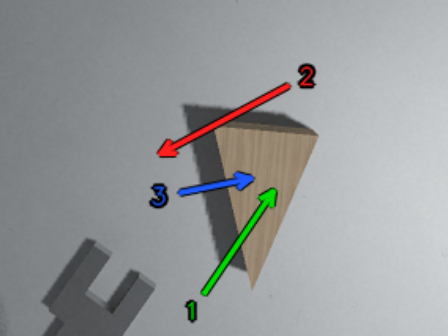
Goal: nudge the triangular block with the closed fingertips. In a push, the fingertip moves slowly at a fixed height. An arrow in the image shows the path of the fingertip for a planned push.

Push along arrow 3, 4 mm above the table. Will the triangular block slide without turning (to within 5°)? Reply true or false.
true

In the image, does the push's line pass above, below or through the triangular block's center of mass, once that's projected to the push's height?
Through it

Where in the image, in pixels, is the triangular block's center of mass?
[260, 178]

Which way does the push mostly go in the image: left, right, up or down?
right

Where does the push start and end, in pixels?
From [180, 192] to [250, 178]
